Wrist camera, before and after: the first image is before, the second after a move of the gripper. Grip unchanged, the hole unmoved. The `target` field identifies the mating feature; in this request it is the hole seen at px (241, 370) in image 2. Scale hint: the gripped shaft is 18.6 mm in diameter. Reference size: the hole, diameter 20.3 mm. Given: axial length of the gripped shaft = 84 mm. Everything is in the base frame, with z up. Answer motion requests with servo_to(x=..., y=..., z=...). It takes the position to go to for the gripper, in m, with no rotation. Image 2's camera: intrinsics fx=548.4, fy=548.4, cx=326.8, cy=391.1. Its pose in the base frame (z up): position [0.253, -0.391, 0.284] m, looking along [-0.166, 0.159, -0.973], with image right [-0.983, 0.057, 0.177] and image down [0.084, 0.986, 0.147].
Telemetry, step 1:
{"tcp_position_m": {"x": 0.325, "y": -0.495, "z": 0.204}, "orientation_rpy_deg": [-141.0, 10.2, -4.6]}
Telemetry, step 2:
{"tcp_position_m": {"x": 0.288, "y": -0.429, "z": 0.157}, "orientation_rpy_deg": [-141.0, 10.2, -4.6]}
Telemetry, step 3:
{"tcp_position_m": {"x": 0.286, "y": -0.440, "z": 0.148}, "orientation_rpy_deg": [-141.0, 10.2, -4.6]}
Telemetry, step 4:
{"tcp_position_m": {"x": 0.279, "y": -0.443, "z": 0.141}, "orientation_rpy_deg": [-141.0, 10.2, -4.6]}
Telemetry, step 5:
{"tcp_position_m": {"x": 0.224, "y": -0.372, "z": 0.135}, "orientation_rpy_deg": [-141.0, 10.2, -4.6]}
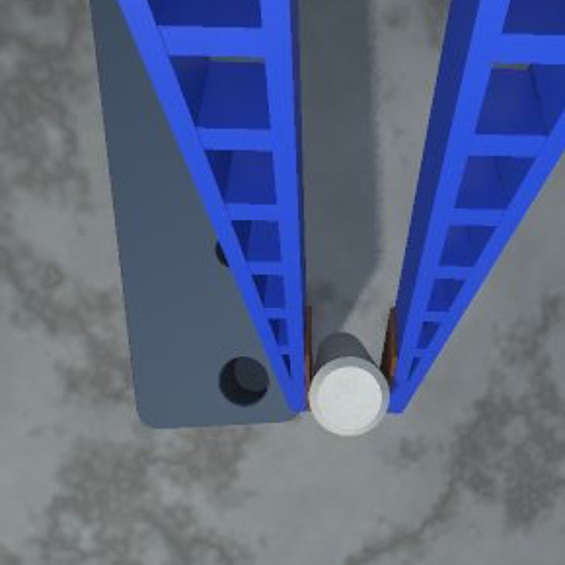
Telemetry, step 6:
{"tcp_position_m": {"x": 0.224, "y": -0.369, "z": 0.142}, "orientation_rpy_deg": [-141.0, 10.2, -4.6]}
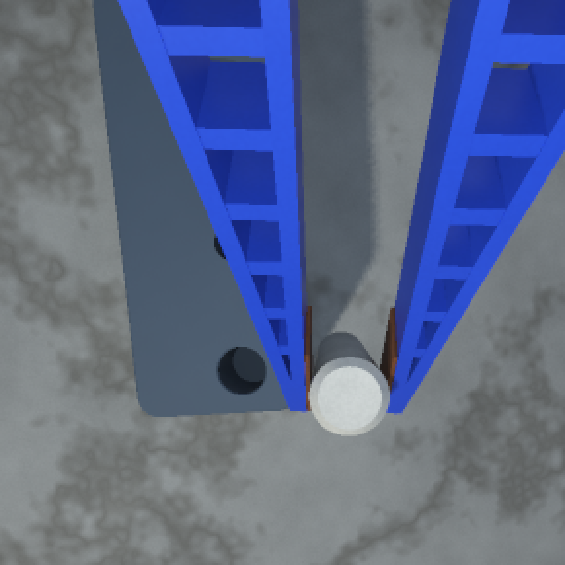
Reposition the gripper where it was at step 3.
servo_to(x=0.286, y=-0.440, z=0.148)
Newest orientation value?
[-141.0, 10.2, -4.6]
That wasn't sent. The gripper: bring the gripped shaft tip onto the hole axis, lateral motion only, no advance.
servo_to(x=0.265, y=-0.363, z=0.135)
